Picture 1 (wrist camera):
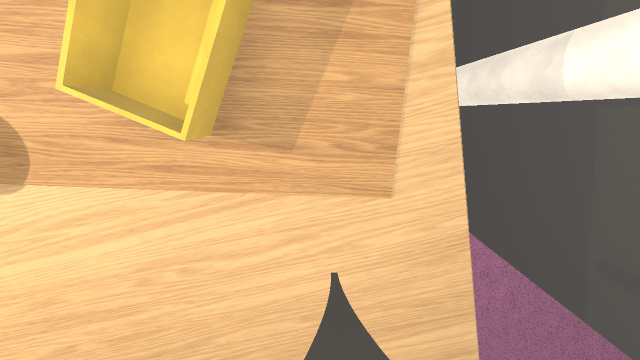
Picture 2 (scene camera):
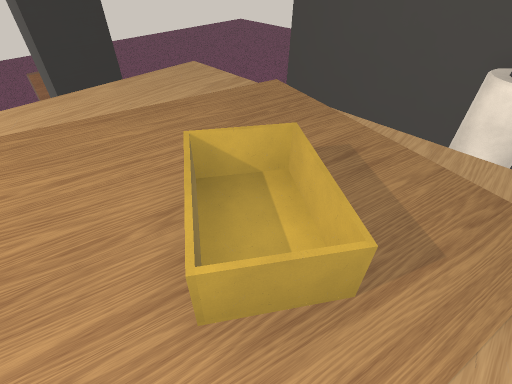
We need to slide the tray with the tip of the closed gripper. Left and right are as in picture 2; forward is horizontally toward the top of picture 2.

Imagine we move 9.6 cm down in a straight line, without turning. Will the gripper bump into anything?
Yes.
